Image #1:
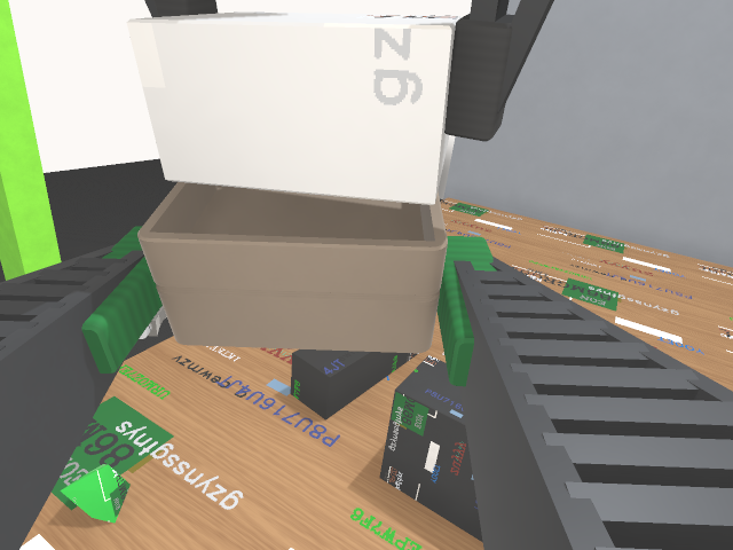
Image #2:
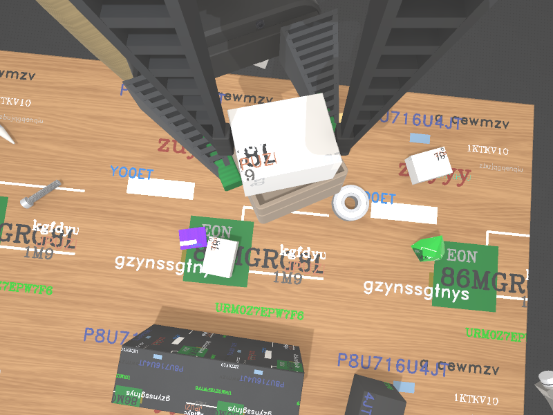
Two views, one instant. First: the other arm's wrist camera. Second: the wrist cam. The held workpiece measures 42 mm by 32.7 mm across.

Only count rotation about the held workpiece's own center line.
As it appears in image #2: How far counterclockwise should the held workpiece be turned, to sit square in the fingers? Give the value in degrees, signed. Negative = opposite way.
-13
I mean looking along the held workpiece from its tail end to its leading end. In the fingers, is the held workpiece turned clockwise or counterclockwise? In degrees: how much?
13 deg counterclockwise
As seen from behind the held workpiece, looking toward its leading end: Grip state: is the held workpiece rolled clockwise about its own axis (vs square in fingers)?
No
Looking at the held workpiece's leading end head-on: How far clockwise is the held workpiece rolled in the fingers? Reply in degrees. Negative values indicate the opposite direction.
13
